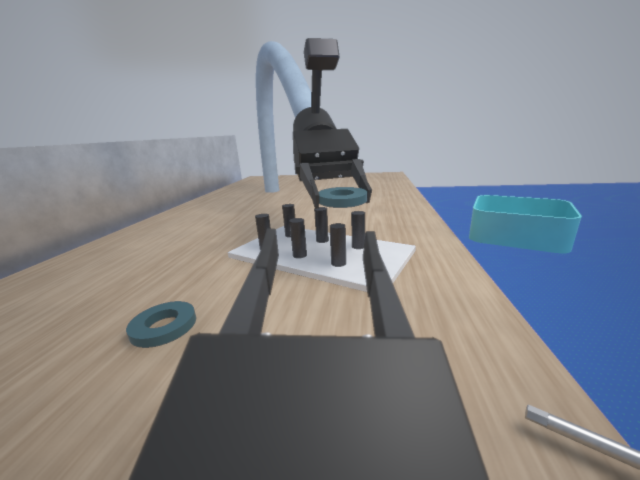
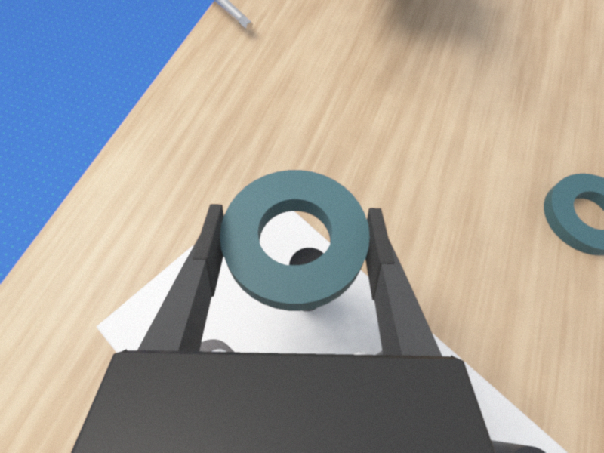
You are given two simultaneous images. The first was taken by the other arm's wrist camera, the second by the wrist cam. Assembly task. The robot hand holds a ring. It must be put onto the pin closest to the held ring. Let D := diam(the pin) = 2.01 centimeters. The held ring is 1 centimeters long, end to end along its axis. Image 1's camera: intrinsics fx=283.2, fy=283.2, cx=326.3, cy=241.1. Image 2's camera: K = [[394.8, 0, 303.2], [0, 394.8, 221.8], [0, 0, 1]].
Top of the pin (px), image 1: (337, 225)
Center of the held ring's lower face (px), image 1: (342, 200)
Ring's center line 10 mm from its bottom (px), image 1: (342, 192)
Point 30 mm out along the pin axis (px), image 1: (336, 201)
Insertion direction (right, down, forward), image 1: [0.05, 0.93, 0.37]
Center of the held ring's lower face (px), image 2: (295, 241)
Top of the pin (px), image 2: (309, 266)
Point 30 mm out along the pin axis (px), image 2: (311, 242)
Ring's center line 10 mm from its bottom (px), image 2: (295, 231)
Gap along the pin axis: 30 mm
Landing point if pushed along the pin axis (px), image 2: (295, 266)
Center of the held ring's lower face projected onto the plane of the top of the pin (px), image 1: (342, 224)
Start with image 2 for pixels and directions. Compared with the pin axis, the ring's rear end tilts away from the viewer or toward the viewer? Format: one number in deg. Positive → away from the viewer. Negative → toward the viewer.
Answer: 2
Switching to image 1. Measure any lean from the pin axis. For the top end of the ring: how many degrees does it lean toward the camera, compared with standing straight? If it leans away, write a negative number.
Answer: +2°
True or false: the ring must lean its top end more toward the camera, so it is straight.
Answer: False
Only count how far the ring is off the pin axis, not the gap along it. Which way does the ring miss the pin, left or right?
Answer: right
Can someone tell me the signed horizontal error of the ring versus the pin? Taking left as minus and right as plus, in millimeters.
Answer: +7 mm
